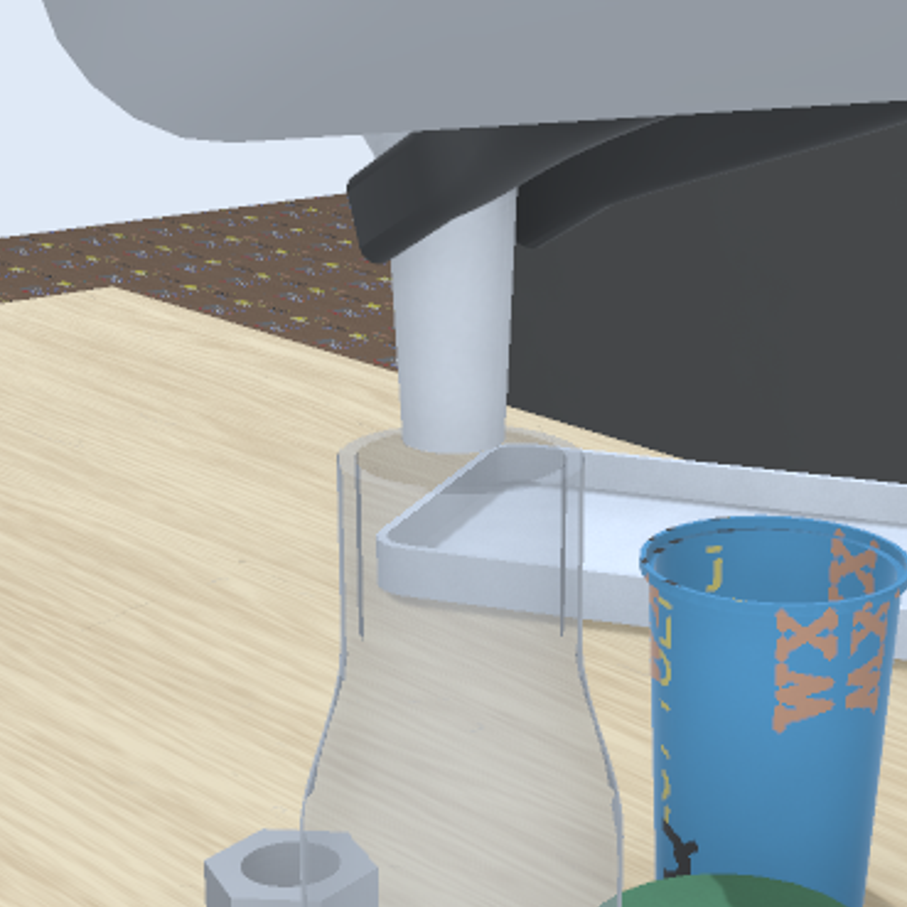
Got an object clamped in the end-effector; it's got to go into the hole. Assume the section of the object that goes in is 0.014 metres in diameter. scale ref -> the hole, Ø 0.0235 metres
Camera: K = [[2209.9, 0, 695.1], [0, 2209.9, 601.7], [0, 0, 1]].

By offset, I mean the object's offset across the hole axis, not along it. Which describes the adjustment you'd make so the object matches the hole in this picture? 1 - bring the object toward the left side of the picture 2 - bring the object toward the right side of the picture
2
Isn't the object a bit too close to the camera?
Yes
